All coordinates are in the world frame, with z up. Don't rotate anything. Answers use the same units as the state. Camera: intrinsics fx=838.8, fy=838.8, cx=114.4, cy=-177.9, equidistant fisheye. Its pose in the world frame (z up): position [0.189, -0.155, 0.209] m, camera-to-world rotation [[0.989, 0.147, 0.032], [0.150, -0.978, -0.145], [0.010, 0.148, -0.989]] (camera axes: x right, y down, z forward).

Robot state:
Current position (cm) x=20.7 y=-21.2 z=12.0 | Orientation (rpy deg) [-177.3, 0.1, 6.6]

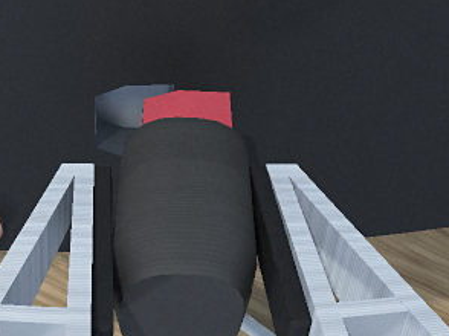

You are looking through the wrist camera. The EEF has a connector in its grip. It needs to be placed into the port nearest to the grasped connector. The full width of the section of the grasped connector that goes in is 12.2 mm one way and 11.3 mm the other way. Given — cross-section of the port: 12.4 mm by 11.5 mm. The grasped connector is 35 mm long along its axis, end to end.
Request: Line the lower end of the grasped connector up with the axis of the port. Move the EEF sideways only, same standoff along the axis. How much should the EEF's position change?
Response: x=-0.6 y=-0.5 z=0.0
